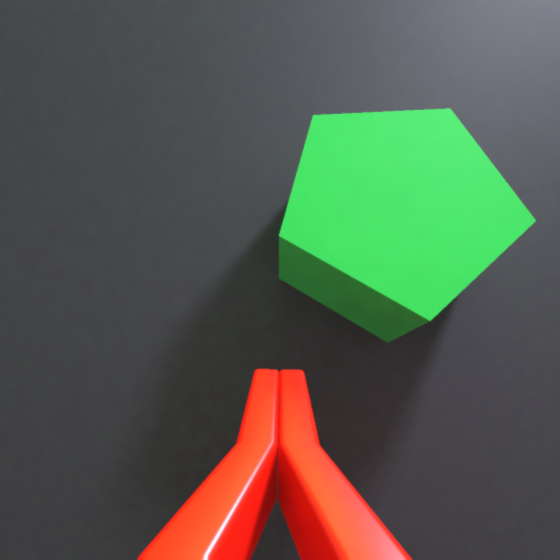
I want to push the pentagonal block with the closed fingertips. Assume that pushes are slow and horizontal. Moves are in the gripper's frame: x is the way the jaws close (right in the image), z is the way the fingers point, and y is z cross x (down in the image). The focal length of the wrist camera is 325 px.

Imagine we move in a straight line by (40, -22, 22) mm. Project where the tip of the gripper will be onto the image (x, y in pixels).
(410, 290)

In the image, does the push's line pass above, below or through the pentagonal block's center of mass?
Below it

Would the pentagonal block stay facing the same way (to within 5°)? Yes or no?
No
